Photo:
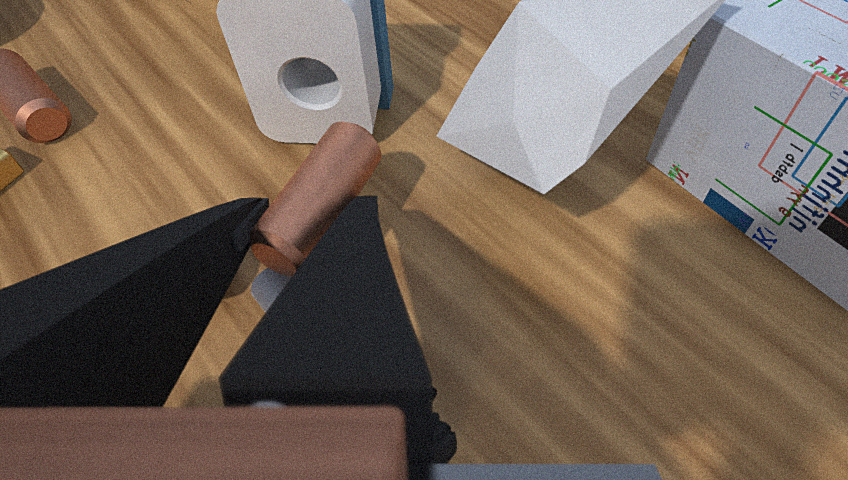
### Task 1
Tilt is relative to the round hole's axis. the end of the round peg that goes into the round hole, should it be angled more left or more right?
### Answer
left
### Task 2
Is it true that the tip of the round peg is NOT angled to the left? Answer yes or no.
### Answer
yes
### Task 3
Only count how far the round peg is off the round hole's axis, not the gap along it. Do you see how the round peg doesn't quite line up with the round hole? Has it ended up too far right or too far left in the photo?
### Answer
It's ended up too far right.
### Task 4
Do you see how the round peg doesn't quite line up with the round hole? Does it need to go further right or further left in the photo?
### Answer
It needs to go further left.
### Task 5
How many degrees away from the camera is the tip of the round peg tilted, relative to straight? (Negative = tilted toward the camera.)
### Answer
-7°
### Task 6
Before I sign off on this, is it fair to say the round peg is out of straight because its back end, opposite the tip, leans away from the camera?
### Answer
Yes
